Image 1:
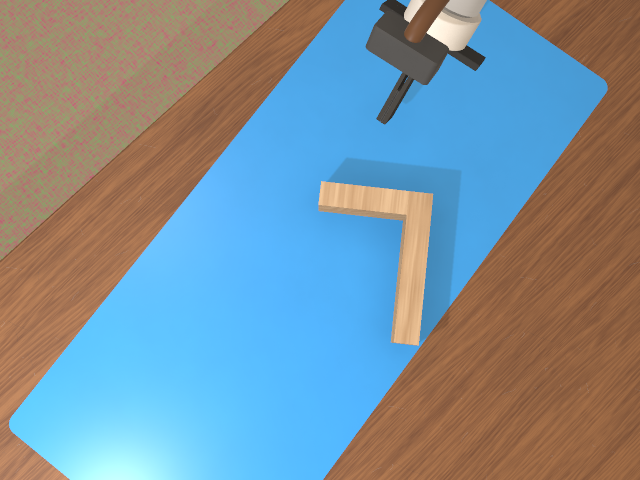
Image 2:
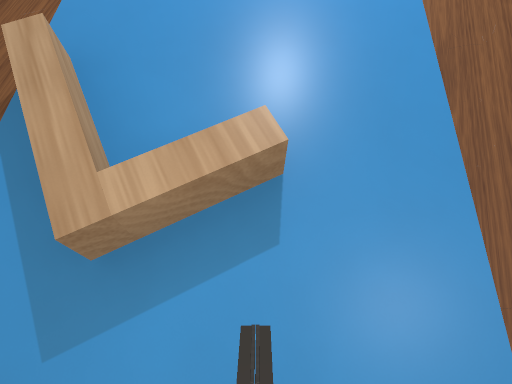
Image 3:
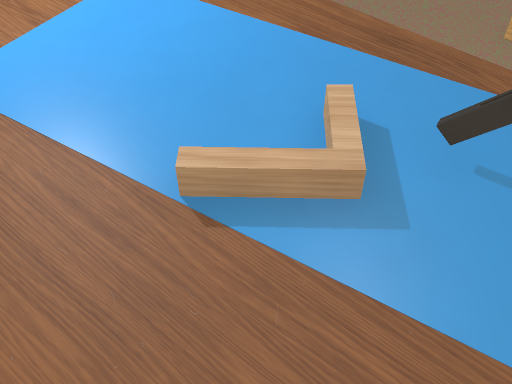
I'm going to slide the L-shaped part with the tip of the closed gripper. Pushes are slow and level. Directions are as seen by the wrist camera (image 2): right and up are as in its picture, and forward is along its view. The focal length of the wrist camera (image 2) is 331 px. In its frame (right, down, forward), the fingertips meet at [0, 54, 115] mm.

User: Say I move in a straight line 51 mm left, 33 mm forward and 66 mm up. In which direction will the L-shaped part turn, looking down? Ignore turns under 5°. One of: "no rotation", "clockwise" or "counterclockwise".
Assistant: no rotation
